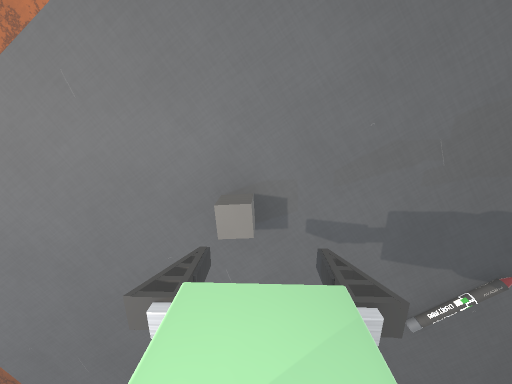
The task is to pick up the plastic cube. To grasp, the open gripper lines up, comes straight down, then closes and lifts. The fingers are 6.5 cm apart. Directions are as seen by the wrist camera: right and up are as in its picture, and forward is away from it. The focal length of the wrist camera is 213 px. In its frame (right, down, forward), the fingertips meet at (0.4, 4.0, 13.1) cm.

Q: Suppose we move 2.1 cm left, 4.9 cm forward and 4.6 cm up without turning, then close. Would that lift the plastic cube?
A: No.

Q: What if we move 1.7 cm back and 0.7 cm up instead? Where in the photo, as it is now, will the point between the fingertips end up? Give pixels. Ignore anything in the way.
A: (264, 254)

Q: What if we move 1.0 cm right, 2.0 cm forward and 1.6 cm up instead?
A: (276, 226)
